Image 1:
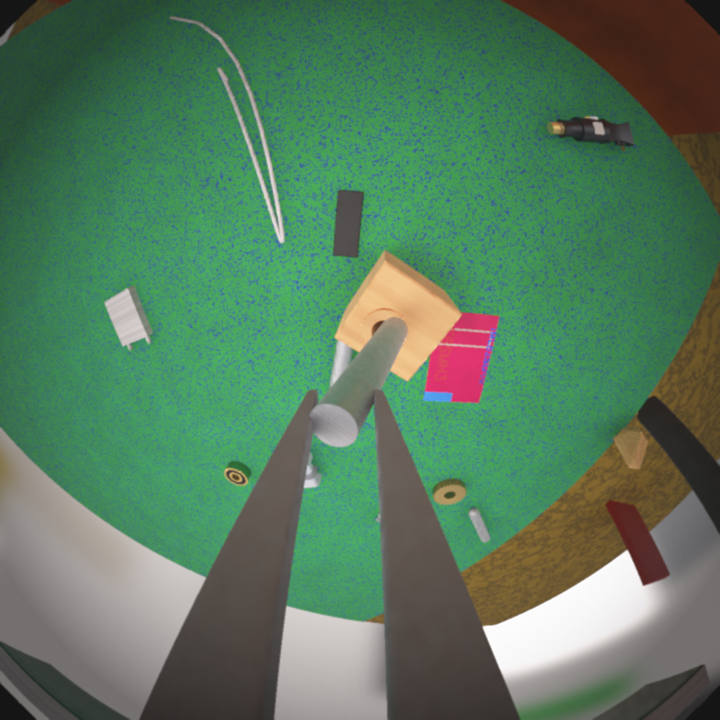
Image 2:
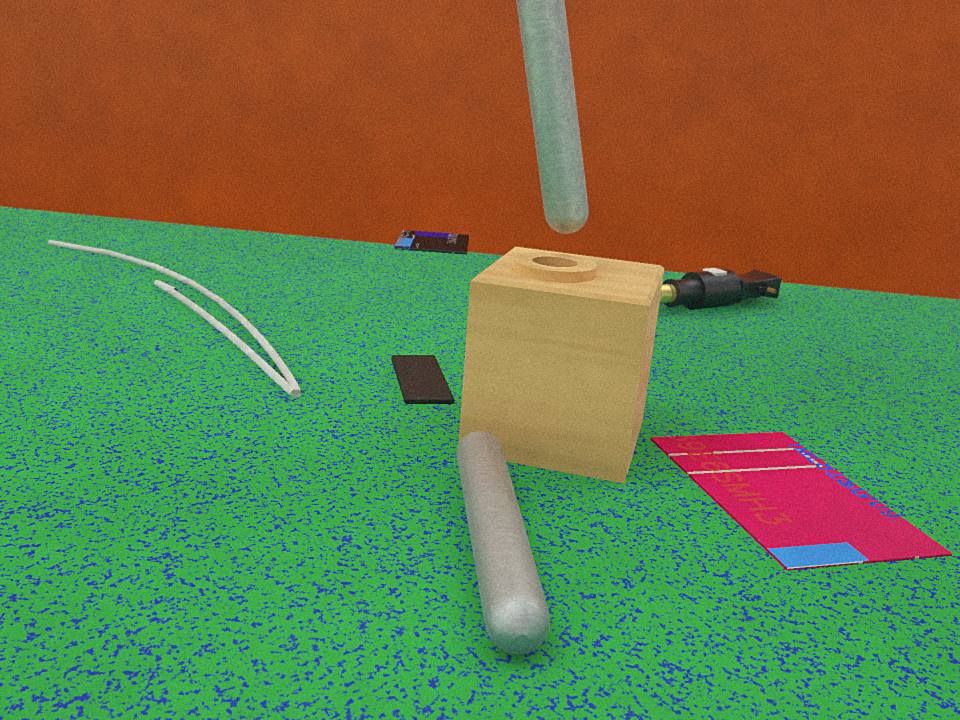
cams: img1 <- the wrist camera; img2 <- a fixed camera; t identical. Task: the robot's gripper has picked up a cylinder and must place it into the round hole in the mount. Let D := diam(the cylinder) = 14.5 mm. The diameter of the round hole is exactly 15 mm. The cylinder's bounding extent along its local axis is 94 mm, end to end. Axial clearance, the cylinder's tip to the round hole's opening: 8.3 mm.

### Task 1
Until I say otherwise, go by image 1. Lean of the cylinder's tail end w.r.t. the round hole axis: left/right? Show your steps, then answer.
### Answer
Leading end at (396, 326)
50 mm back along its center line: (373, 362)
If it were straight, that would be at (401, 371)
The difference has a component of 26.9 px left
At about 2.5 px/mm, that's 26.9 / 2.5 = 10.8 mm
Its tail end leans asin(10.8 / 50) = 12° that way, so its leading end points right
=> left
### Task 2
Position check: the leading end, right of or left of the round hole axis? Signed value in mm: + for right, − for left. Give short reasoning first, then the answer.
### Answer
Leading end at (396, 326), round hole at (384, 332)
Gap along the axis ≈ 8.3 mm
Pushed straight in, it lands at (396, 321)
Its miss has a component of 12.6 px right
Scale that way ≈ 1.72 px/mm
Offset = 12.6 / 1.72 = 7.3 mm
=> +7.3
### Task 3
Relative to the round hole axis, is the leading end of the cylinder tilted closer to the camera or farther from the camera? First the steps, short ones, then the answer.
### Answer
Leading end at (396, 326)
50 mm back along its center line: (373, 362)
If it were straight, that would be at (401, 371)
The difference has a component of 8.1 px closer to the camera
At about 2.2 px/mm, that's 8.1 / 2.2 = 3.7 mm
Its tail end leans asin(3.7 / 50) = 4° that way, so its leading end points farther from the camera
=> farther
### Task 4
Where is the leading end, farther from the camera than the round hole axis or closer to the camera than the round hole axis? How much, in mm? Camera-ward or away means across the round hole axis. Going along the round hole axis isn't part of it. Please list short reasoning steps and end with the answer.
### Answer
Image 1: leading end at (396, 326), round hole at (384, 332)
Image 2: leading end at (569, 232), round hole at (554, 261)
Let g be the gap along the axis, d the offset away from image 1's camera, and s the offset to the right in image 1
s ≈ 7.3 mm
In image 1 it looks -3.1 mm out along the axis: 0.37 g + 0.93 d - 0.05 s = -3.1
In image 2 it looks 10.0 mm out along the axis: 0.98 g - 0.19 d + 0.1 s = 10.0
Solving: g = 8.3 mm, d = -6.2 mm
=> closer, 6.2 mm
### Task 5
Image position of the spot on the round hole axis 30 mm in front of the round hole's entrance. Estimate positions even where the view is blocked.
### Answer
(383, 354)
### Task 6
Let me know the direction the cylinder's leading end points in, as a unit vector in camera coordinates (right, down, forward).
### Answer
[0.29, -0.39, 0.88]
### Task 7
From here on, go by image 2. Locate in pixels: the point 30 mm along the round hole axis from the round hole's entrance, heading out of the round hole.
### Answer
(564, 168)
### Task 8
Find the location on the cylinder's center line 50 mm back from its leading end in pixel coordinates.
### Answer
(549, 76)
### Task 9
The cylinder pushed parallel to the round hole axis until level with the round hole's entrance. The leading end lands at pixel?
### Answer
(566, 257)
